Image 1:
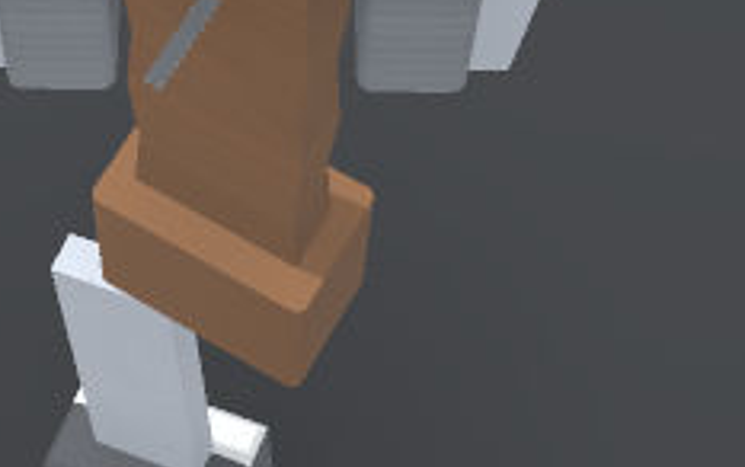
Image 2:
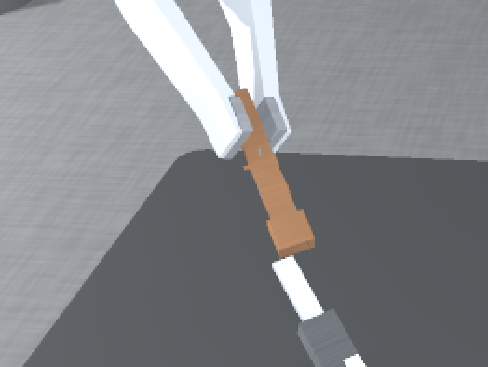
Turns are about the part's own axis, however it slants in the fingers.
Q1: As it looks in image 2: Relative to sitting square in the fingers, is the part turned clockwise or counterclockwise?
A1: Counterclockwise

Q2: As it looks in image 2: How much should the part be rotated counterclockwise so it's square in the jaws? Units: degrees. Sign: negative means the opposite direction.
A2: -30

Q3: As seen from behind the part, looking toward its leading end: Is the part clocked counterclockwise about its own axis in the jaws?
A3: No
